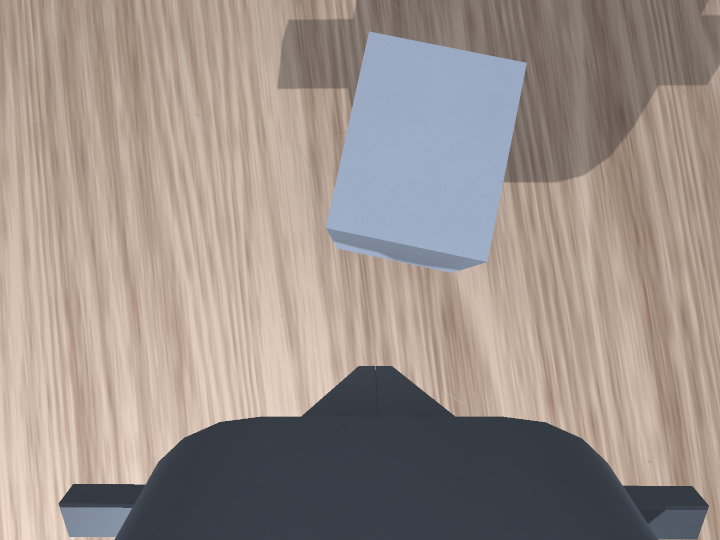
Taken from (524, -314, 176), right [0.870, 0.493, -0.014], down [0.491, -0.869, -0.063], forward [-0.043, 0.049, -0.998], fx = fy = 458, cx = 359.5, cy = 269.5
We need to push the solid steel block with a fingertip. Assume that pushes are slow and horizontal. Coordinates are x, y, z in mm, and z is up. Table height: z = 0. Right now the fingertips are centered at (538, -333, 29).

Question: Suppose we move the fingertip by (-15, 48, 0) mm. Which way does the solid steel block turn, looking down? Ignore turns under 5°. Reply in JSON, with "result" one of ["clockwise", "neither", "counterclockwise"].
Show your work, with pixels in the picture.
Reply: The push goes from (375, 372) to (407, 218).
In the picture, it goes mostly up.
The center of mass is at (416, 170).
The push's line passes through the center of mass.
Pushing up, through the center of mass, slides it with almost no turn.
Answer: {"result": "neither"}
